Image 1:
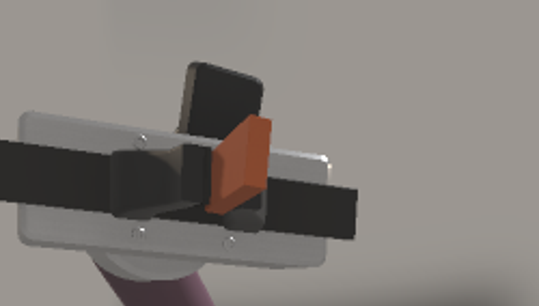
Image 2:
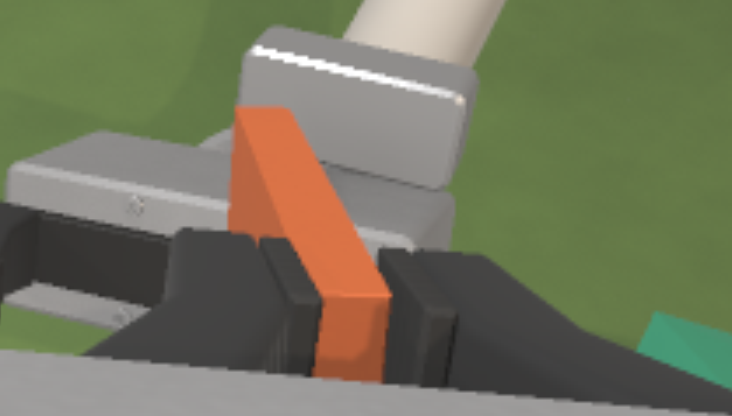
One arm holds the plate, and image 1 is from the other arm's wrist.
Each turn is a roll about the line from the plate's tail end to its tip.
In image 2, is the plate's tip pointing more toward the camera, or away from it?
Away
